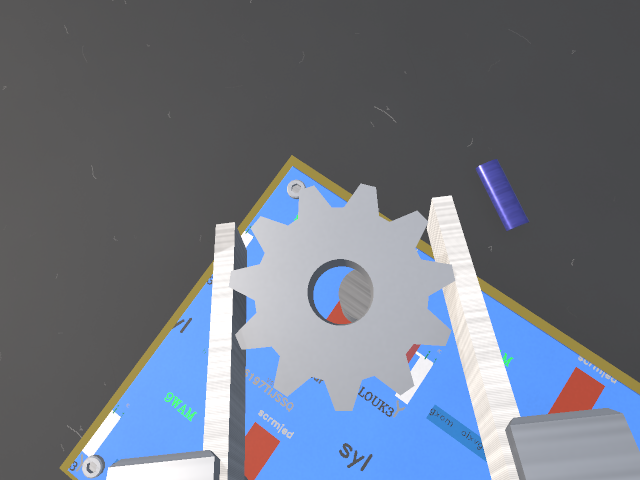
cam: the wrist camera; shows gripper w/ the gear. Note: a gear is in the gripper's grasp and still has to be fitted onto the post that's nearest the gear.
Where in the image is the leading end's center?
[341, 295]

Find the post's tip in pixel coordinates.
[365, 293]

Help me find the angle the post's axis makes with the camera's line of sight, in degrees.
5°

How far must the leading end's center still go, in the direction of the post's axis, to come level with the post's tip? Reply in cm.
Can't tell exactly from nearly end-on: roughly 0.00 to 0.80 cm. A look from the side would help.

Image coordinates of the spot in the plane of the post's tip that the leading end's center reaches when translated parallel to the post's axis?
[342, 296]

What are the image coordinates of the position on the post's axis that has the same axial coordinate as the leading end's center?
[366, 292]

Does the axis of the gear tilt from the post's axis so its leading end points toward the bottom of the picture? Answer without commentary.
no

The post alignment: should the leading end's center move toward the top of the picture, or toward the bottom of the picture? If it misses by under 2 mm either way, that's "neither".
neither
